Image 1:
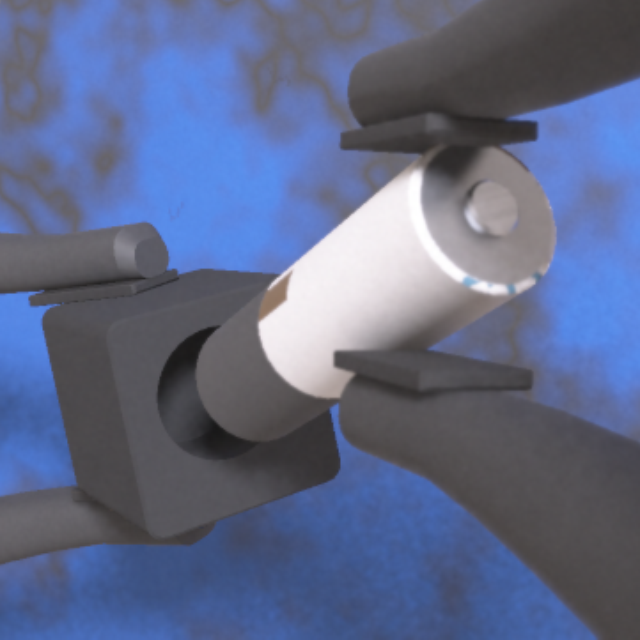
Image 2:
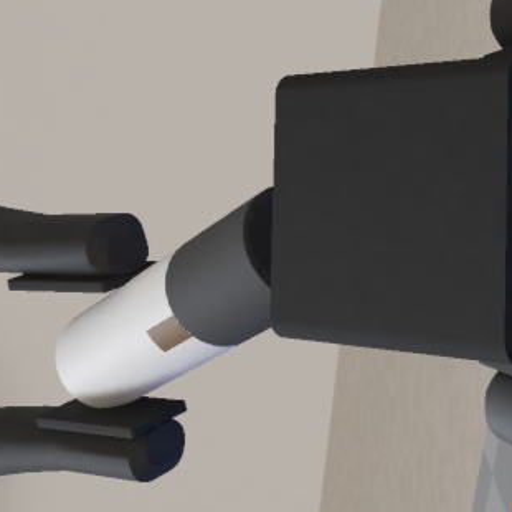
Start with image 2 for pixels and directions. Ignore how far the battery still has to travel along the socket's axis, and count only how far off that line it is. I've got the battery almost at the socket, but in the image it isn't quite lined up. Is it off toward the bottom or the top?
bottom
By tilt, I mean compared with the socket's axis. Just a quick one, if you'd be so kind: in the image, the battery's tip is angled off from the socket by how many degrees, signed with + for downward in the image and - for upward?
-21°
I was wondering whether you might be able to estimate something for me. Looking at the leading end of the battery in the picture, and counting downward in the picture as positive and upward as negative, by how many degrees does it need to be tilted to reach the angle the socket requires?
+21°
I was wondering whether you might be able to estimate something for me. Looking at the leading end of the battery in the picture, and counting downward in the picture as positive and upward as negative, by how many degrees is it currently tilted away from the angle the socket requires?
-21°
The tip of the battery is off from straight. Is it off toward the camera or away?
toward
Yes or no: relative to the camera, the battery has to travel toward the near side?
Yes
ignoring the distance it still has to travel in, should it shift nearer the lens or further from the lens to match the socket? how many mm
nearer the lens, 0.6 mm
